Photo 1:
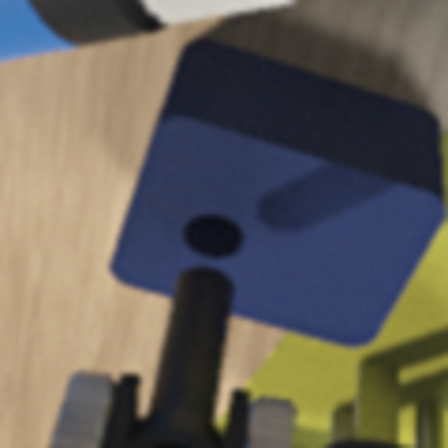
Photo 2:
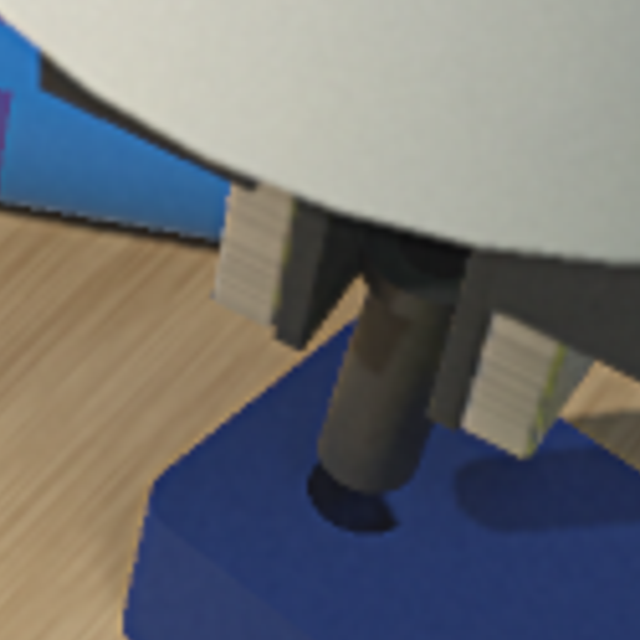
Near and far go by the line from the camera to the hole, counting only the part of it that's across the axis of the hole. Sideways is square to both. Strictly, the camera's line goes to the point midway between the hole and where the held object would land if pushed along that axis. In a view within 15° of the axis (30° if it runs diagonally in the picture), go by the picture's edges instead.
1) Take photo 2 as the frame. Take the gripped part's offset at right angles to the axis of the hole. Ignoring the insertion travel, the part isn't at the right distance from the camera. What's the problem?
It's too close to the camera.

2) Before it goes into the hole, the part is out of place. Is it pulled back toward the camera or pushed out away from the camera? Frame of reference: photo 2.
Pulled back

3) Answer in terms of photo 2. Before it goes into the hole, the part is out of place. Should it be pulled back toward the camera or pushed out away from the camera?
Pushed out
